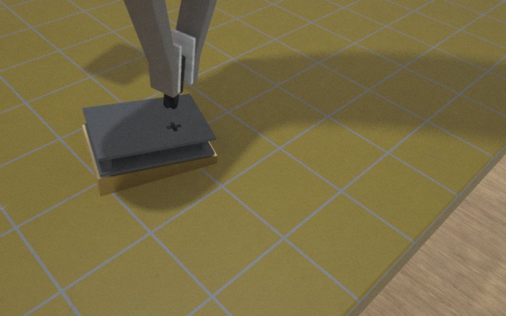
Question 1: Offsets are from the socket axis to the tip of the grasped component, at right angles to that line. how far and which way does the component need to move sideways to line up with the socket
2.1 mm right
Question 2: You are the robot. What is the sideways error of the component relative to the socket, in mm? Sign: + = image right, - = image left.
-2.1 mm
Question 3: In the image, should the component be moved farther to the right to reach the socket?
Yes
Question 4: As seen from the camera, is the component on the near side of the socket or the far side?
near
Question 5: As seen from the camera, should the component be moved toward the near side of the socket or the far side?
far
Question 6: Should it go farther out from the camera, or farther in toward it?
Farther out from the camera, 3.4 mm.
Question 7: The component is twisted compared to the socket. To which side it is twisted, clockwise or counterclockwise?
Counterclockwise
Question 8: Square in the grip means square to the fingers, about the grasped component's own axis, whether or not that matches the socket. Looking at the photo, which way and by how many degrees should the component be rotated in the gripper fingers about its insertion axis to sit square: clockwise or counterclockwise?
counterclockwise, 15°
